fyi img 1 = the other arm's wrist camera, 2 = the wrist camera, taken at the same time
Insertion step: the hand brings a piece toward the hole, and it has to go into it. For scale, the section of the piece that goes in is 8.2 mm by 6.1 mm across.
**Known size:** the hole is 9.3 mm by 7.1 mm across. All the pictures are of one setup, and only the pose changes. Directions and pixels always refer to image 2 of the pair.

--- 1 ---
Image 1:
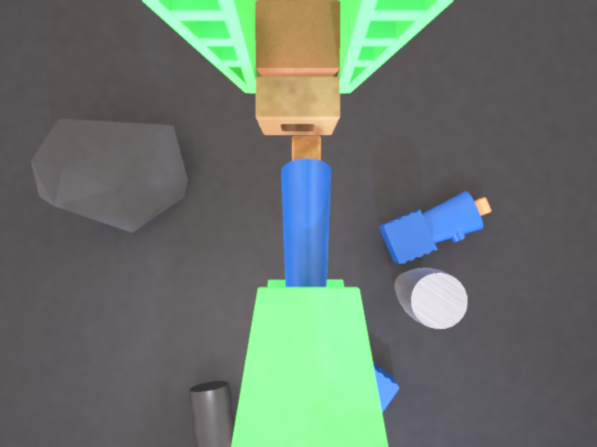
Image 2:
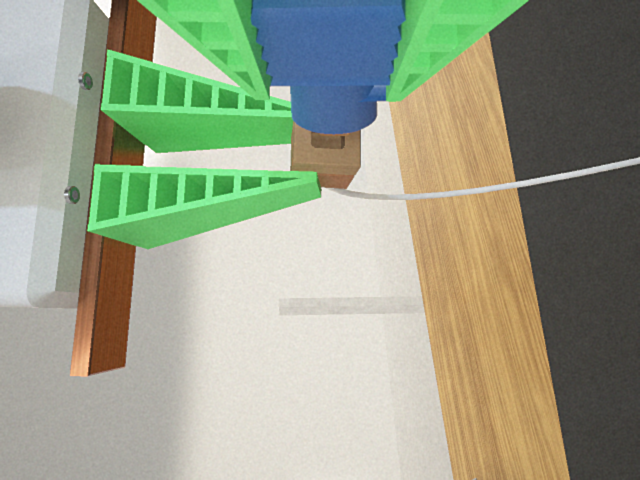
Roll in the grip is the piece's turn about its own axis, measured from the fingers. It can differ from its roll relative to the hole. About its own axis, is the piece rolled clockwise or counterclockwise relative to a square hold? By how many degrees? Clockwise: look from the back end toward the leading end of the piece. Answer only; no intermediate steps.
0.0 deg
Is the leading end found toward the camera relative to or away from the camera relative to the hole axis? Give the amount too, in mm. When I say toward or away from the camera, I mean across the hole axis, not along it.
away, 2.1 mm
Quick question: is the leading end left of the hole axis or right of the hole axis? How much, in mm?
right, 0.8 mm
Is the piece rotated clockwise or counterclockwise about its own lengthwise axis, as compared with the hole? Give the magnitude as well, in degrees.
0.0 deg

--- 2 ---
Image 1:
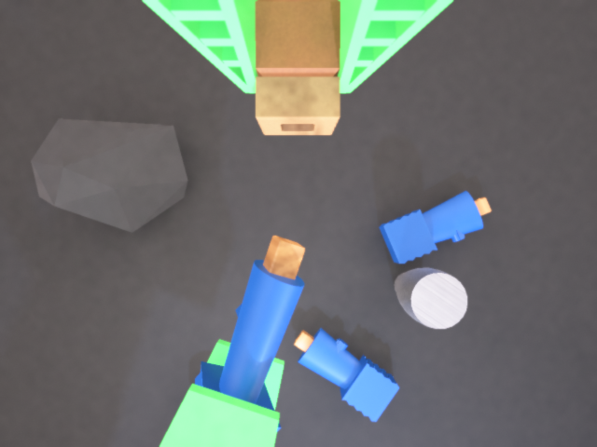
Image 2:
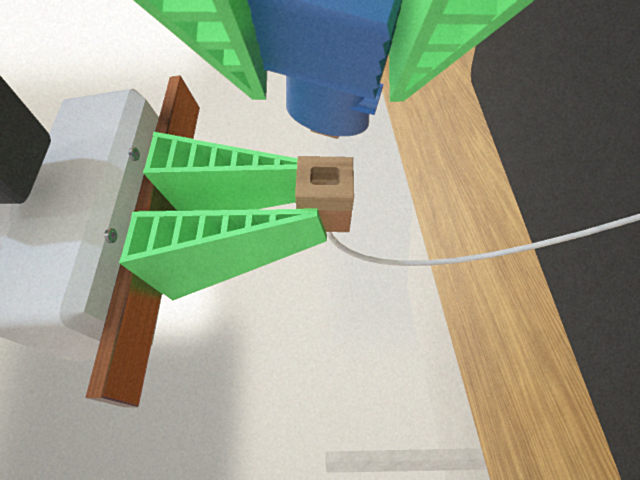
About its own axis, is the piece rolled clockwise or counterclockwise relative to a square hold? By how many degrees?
clockwise, 15.7 deg
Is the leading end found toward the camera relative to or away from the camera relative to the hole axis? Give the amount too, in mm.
toward, 1.9 mm
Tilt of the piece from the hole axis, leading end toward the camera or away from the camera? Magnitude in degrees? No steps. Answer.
away, 19.0 deg
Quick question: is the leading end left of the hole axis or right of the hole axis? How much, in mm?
right, 0.2 mm
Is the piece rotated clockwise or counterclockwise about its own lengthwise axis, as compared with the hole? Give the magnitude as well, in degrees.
clockwise, 15.7 deg

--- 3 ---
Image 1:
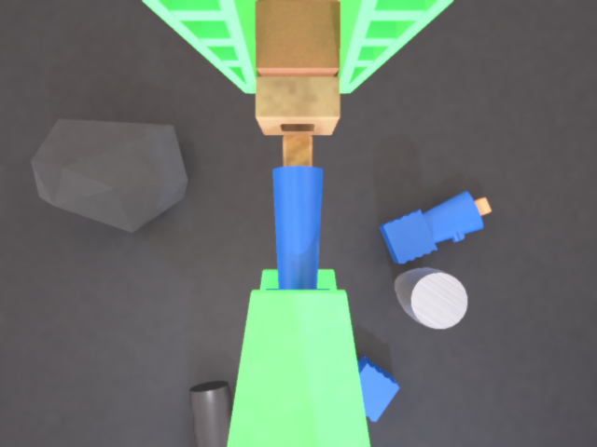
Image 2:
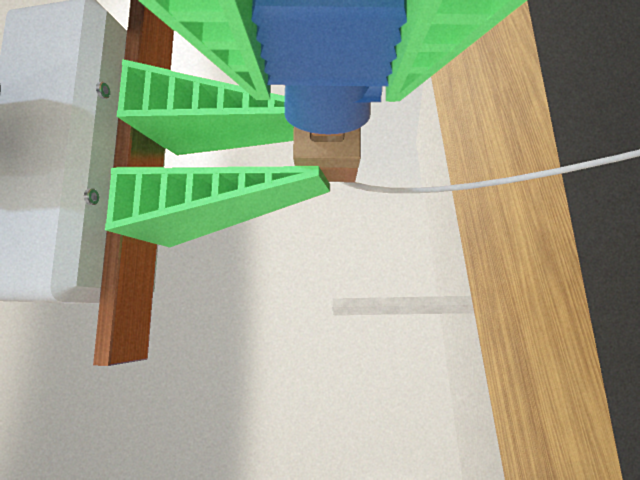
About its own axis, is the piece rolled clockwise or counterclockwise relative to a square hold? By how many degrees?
0.0 deg
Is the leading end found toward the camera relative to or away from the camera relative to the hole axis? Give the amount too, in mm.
0.0 mm
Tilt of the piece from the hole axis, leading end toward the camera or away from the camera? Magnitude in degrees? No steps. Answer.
0.0 deg
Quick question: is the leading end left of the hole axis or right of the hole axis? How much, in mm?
0.0 mm
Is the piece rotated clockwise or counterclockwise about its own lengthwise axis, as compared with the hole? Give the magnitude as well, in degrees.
0.0 deg

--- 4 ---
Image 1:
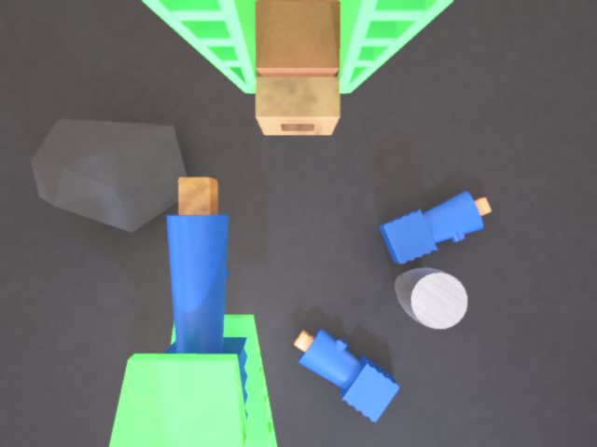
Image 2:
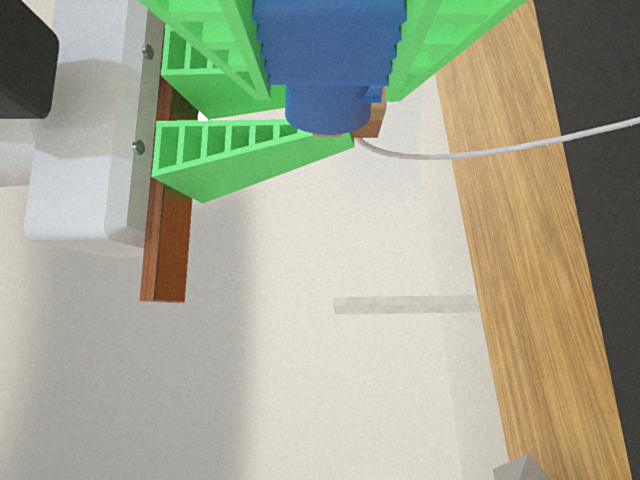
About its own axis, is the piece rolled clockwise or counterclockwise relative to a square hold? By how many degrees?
0.0 deg
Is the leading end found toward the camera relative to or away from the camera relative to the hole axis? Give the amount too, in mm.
toward, 20.0 mm
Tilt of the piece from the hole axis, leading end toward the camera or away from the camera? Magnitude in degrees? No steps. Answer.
toward, 0.2 deg
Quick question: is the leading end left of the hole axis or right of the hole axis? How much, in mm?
left, 6.9 mm
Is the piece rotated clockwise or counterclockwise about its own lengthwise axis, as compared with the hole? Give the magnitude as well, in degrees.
counterclockwise, 0.1 deg
